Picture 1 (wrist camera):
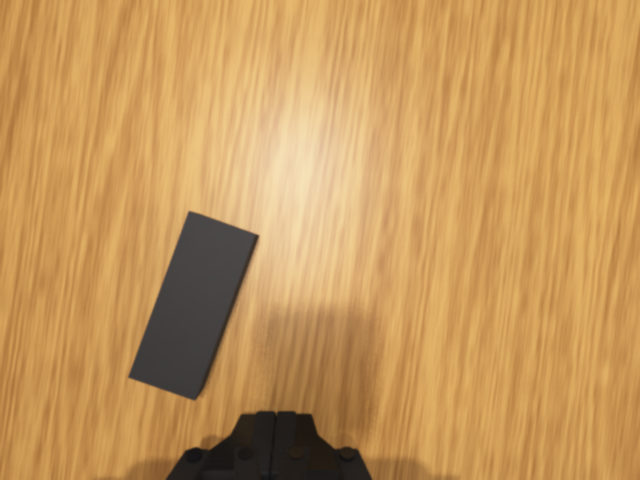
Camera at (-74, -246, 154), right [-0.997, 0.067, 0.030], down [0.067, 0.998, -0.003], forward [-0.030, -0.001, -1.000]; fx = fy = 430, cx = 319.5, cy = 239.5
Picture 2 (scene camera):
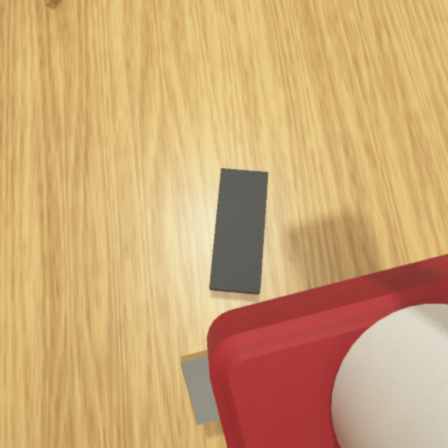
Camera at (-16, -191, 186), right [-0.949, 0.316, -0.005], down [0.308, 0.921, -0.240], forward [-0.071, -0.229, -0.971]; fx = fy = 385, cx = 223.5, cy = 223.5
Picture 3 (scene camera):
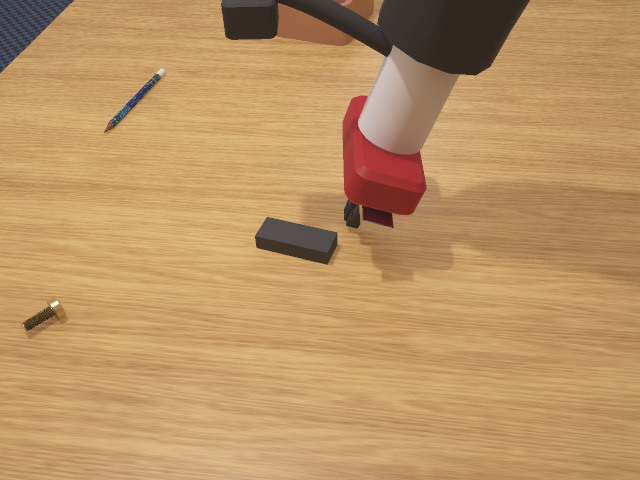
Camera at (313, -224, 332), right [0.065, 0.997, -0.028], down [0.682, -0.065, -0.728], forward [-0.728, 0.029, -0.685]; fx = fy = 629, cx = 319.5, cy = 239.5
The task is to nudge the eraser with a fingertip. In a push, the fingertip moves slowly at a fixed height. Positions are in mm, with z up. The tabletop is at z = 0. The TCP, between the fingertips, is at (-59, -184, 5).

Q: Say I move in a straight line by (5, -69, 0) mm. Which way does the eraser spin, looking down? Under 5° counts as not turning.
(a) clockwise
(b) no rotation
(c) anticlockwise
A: c

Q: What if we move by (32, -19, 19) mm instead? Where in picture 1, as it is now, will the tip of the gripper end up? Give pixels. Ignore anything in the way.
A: (160, 397)
